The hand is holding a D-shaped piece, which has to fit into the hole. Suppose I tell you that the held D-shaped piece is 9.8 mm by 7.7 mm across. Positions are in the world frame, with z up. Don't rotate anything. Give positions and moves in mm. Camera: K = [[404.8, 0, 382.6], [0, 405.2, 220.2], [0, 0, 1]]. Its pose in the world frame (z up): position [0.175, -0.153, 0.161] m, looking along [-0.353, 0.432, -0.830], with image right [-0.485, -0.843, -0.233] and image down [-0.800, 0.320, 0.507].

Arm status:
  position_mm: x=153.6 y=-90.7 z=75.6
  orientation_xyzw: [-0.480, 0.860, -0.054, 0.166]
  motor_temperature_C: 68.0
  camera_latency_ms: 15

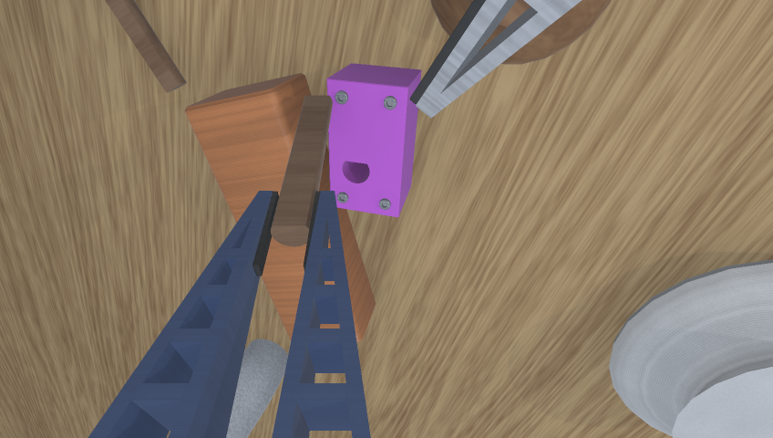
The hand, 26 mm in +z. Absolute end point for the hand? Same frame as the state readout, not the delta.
x=153.6 y=-90.7 z=101.6
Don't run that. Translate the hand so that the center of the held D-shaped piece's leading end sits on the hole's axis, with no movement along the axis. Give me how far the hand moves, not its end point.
x=-27.5 y=2.1 z=0.0
